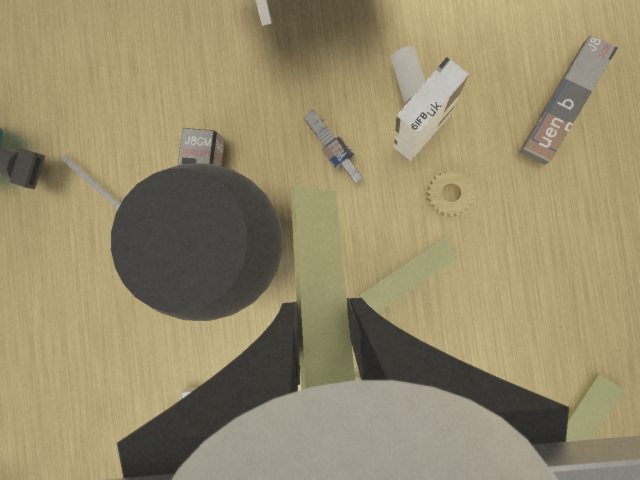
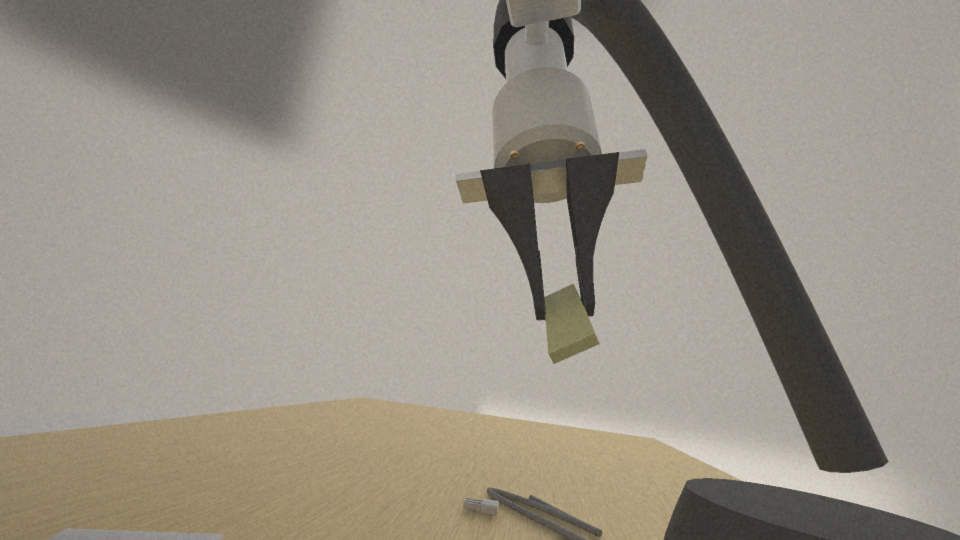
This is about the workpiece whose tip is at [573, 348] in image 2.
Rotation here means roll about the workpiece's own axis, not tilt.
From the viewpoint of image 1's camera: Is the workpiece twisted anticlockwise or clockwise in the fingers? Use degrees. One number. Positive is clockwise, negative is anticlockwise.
+21
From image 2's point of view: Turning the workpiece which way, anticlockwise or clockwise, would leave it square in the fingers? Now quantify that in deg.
Clockwise, 21 degrees
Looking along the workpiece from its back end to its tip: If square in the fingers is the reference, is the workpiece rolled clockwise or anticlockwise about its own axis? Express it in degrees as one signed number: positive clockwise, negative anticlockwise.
+21
